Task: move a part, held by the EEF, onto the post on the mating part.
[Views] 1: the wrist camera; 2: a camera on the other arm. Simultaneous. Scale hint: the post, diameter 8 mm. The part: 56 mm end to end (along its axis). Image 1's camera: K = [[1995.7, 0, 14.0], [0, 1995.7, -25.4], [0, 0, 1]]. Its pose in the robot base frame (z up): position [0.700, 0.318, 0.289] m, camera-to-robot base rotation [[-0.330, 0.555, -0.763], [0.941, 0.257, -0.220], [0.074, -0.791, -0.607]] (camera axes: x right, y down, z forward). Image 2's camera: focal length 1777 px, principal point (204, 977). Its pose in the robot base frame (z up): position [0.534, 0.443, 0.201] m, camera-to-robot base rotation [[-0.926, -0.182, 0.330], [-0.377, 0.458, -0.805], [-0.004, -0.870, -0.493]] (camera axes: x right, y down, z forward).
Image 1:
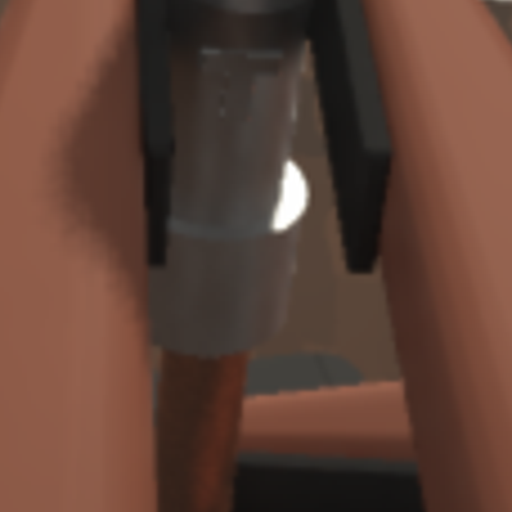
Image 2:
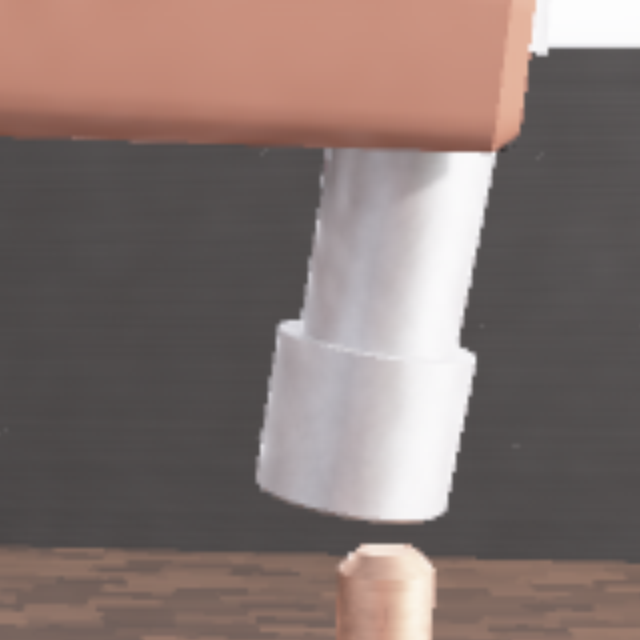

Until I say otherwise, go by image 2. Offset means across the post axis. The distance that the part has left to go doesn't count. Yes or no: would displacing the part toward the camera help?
Yes
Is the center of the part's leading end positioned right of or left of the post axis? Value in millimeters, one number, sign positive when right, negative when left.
-3.2
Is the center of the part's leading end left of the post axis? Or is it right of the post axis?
left
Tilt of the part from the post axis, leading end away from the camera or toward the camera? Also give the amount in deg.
away, 2°
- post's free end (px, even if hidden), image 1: (209, 304)
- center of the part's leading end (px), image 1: (196, 298)
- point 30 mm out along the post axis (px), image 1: (236, 44)
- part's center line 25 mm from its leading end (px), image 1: (226, 53)
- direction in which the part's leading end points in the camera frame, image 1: [-0.05, 0.87, 0.49]
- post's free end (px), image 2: (387, 549)
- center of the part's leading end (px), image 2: (349, 495)
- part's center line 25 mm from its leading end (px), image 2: (408, 165)
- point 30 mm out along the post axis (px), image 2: (405, 147)
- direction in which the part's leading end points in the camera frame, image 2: [-0.14, 0.87, 0.48]
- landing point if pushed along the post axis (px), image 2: (348, 544)
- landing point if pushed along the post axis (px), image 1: (193, 330)
